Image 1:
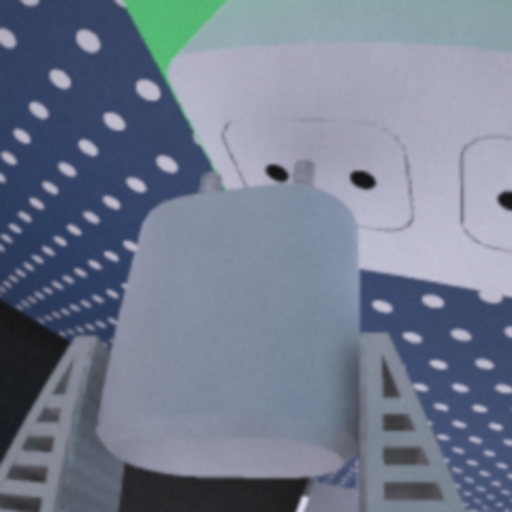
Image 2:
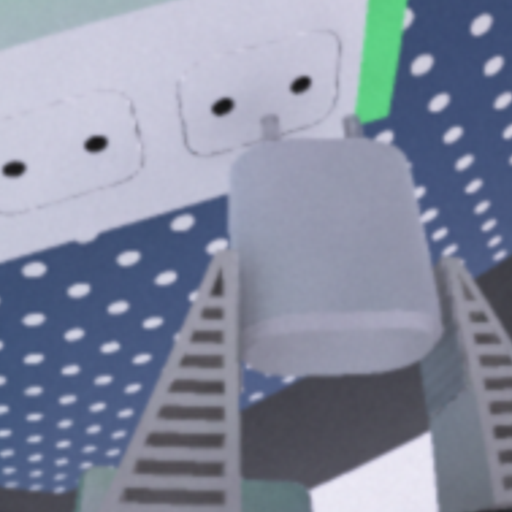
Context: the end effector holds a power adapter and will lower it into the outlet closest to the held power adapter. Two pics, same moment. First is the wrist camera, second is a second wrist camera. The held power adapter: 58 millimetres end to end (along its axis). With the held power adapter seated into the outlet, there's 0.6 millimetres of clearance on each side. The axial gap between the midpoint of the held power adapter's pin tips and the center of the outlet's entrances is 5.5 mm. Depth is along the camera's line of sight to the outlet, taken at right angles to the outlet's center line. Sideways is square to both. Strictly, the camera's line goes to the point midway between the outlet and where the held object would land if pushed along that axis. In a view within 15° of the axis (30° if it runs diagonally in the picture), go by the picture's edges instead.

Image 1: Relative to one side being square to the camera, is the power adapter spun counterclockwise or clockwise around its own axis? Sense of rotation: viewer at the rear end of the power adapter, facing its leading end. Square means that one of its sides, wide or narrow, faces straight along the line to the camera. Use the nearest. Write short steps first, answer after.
Across its leading end, its midline runs from (202, 179) to (315, 164)
Square to the camera, that would run from (199, 164) to (315, 179)
So it's rolled about 20° counterclockwise
So: counterclockwise

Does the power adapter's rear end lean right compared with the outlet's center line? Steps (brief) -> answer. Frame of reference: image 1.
Leading end at (257, 171)
50 mm back along its center line: (227, 408)
If it were straight, that would be at (143, 398)
The difference has a component of 80.7 px right
At about 6.38 px/mm, that's 80.7 / 6.38 = 12.6 mm
Its rear end leans asin(12.6 / 50) = 15° that way, so its leading end points left
So: yes

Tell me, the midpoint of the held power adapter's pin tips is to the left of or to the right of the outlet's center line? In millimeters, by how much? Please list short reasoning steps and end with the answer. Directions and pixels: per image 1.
Leading end at (257, 171), outlet at (318, 176)
Gap along the axis ≈ 5.5 mm
Pushed straight in, it lands at (267, 153)
Its miss has a component of 55.7 px left
Scale that way ≈ 4.88 px/mm
Offset = 55.7 / 4.88 = 11.4 mm
So: left, 11.4 mm

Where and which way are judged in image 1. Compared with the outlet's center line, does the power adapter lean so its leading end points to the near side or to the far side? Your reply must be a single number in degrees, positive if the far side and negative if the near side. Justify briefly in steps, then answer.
If it were straight, the power adapter would be seen about 53° from end-on
It's seen about 44° from end-on
Its rear end leans 53 - 44 = 9° to the near side, so its leading end points to the far side
So: 9
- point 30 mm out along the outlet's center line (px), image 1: (263, 295)
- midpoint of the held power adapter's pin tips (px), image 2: (310, 118)
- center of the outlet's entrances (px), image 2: (262, 95)
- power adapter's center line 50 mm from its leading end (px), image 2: (336, 314)
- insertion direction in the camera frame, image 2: [-0.28, -0.75, 0.60]
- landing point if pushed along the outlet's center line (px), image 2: (301, 102)
